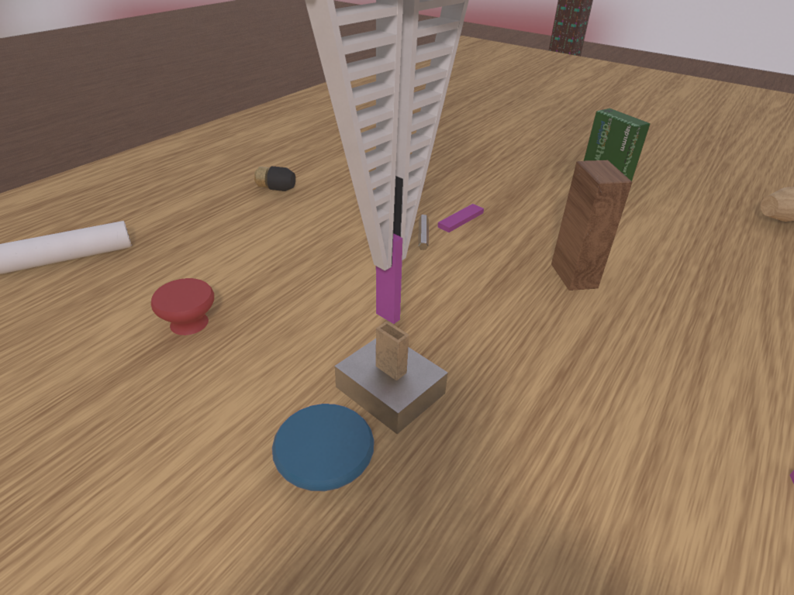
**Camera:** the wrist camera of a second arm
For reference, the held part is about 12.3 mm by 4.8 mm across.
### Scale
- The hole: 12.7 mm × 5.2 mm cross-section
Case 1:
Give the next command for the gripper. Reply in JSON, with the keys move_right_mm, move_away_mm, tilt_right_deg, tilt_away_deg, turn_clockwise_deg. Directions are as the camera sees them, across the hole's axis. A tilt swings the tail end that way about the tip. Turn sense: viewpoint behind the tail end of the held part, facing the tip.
{"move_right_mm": 2.6, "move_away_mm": -2.1, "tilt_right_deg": 1, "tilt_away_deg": 0, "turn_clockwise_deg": 1}
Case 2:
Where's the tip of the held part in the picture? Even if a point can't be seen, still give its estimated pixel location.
(387, 316)
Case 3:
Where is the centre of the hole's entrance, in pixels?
(392, 331)
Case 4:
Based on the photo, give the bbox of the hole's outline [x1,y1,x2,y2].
[380, 323, 405, 339]
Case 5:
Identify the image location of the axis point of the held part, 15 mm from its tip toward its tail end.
(388, 293)
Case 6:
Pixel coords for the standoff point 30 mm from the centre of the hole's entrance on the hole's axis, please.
(394, 284)
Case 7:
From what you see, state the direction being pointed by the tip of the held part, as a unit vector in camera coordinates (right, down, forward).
[-0.02, 0.80, 0.60]
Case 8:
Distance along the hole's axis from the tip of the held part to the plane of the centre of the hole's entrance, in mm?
8.2 mm
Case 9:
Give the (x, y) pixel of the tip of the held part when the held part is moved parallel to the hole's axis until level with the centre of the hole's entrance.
(387, 328)
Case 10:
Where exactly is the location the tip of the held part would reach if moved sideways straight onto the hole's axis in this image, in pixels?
(392, 319)
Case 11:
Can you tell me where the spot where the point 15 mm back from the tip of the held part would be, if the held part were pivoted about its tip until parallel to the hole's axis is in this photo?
(388, 293)
